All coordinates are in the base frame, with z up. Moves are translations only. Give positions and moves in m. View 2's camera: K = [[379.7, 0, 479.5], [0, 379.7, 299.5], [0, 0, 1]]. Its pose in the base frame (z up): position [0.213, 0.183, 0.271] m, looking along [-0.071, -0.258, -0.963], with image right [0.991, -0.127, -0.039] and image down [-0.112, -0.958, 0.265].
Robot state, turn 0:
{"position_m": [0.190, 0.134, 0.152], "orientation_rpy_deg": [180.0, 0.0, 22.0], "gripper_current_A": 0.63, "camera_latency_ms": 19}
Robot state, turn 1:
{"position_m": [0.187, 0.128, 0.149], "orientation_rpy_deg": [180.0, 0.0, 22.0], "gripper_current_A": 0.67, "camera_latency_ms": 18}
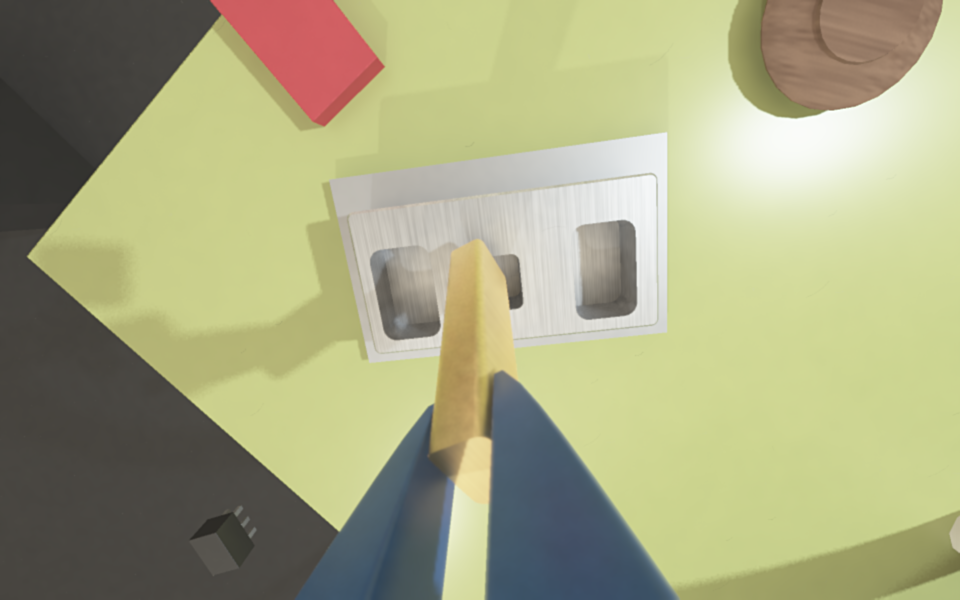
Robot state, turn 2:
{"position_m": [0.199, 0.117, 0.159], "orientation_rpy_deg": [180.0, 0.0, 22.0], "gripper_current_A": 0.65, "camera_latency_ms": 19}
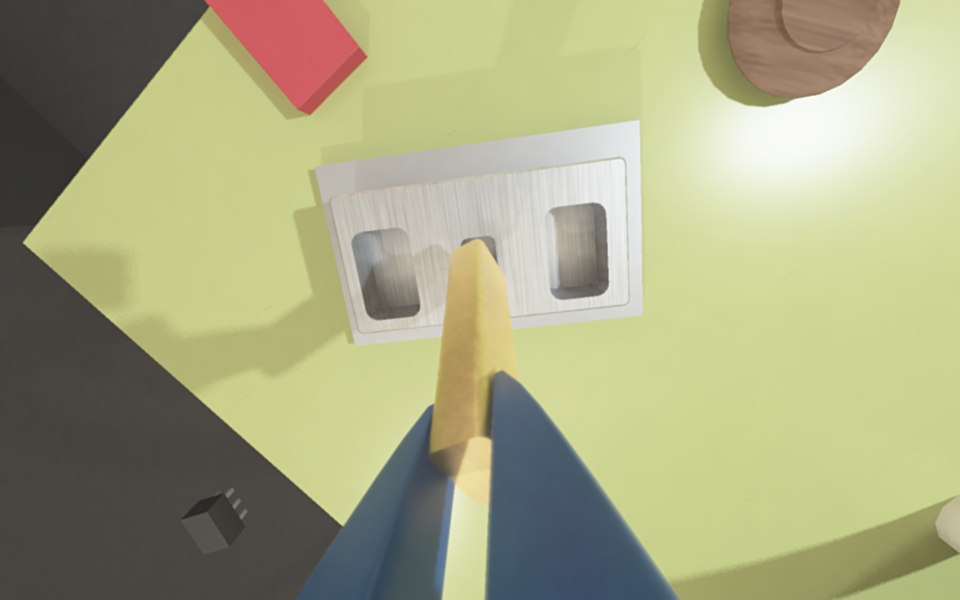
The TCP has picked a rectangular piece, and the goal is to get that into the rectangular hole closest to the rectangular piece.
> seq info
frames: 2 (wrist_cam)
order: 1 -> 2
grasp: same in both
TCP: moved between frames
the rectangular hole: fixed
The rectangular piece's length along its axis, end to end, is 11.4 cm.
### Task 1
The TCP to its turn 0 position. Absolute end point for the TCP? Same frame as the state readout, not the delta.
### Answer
[0.190, 0.134, 0.152]
